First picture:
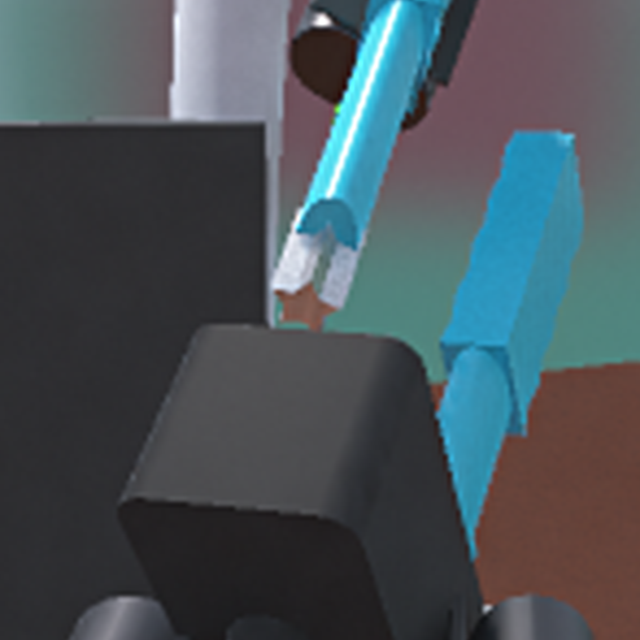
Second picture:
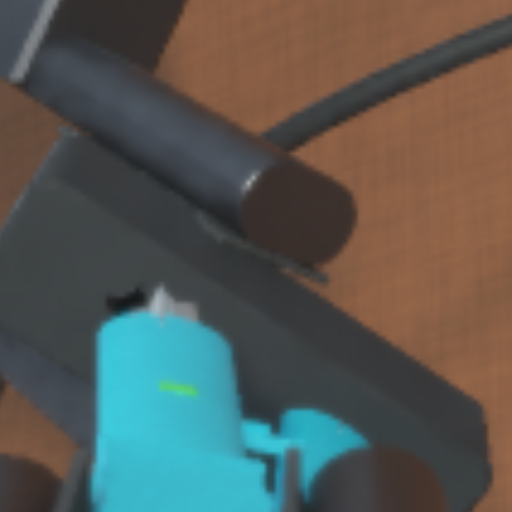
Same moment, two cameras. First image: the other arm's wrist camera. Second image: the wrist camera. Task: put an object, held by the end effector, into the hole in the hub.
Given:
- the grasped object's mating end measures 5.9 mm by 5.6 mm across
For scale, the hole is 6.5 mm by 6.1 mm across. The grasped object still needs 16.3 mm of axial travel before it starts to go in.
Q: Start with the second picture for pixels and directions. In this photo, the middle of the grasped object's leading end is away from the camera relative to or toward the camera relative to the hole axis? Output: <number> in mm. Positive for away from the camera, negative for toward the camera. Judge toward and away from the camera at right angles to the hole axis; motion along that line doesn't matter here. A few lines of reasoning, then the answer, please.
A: The second picture: tip at (164,316), hole at (132,316)
The first picture: tip at (304,307), hole at (339,466)
Let g be the gap along the axis, d the offset away from the second picture's camera, and s the offset to the right in the second picture
s ≈ 2.8 mm
In the second picture it looks -0.8 mm out along the axis: 0.37 g + 0.93 d - 0.02 s = -0.8
In the first picture it looks 10.9 mm out along the axis: 0.81 g + 0.08 d - 0.58 s = 10.9
Solving: g = 16.2 mm, d = -7.2 mm
So: -7.2
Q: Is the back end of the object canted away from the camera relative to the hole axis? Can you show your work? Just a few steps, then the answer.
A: Tip at (164,316)
30 mm back along its center line: (173,450)
If it were straight, that would be at (124,458)
The difference has a component of 20.3 px toward the camera
At about 12.04 px/mm, that's 20.3 / 12.04 = 1.7 mm
Its back end leans asin(1.7 / 30) = 3° that way, so its tip points away from the camera
So: no
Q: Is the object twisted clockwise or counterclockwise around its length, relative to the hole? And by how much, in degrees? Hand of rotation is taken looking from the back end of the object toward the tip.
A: counterclockwise, 22°
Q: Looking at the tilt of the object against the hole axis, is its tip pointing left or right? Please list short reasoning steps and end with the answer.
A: Tip at (164,316)
30 mm back along its center line: (173,450)
If it were straight, that would be at (124,458)
The difference has a component of 44.0 px right
At about 13.27 px/mm, that's 44.0 / 13.27 = 3.3 mm
Its back end leans asin(3.3 / 30) = 6° that way, so its tip points left
So: left
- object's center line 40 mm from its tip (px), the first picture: (400,32)
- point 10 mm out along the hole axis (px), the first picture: (375,367)
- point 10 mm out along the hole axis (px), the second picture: (120,354)
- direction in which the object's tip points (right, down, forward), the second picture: [-0.10, -0.38, 0.92]
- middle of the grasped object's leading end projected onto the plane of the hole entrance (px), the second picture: (180,256)
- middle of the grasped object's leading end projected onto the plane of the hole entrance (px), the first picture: (241,462)
